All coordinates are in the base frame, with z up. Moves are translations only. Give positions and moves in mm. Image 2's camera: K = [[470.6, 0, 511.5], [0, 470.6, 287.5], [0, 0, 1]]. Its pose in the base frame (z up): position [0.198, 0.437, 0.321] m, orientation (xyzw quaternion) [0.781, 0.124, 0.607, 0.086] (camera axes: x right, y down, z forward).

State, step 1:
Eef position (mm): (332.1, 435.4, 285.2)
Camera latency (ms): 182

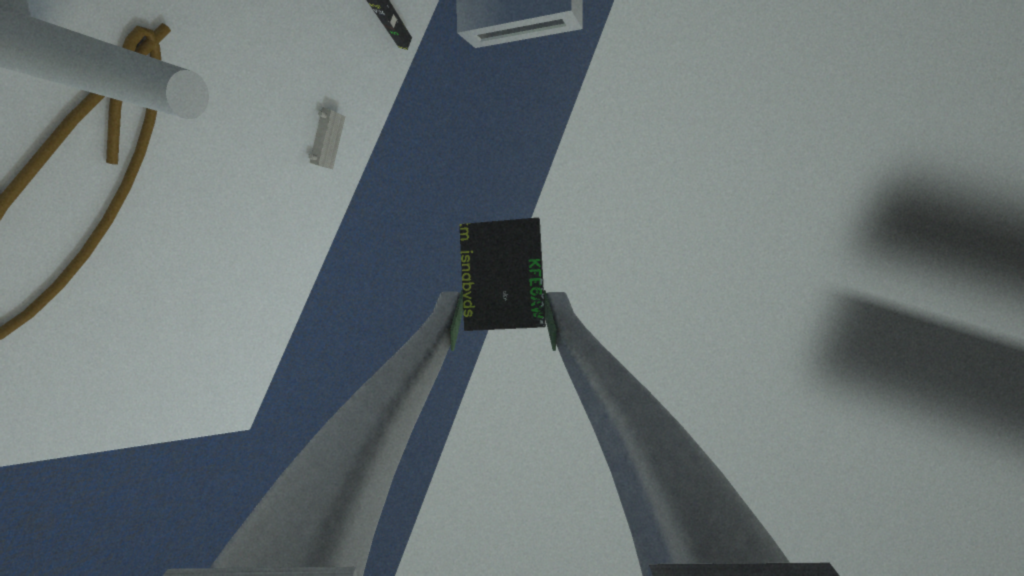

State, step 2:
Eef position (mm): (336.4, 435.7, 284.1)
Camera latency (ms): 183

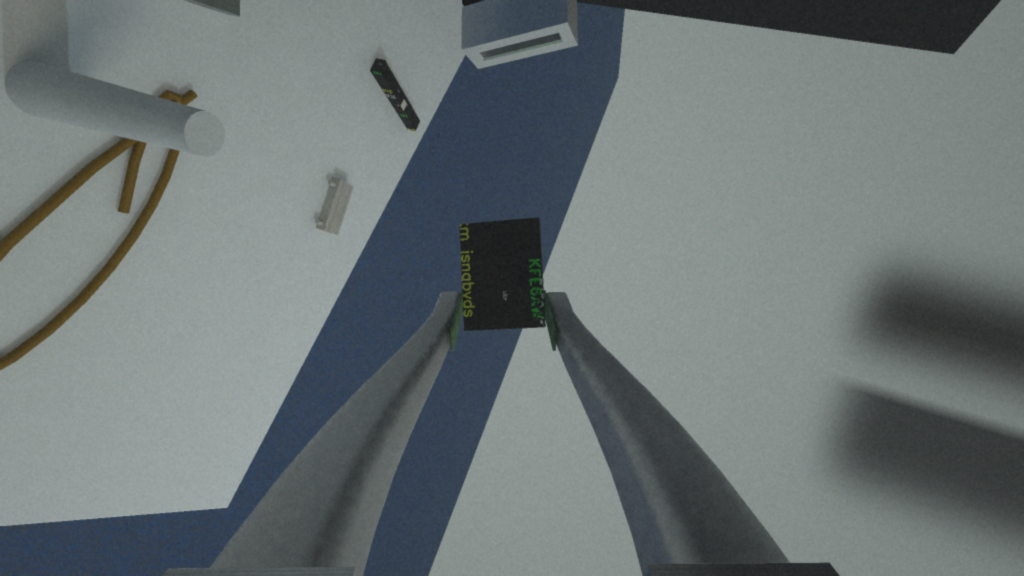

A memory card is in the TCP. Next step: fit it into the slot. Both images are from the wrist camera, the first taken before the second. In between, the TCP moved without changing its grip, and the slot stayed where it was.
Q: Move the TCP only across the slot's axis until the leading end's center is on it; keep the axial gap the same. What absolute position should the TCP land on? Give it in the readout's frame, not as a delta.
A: (335.5, 437.6, 290.1)

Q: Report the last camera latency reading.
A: 183 ms

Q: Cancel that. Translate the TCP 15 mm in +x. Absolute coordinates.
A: (351.4, 435.7, 284.1)
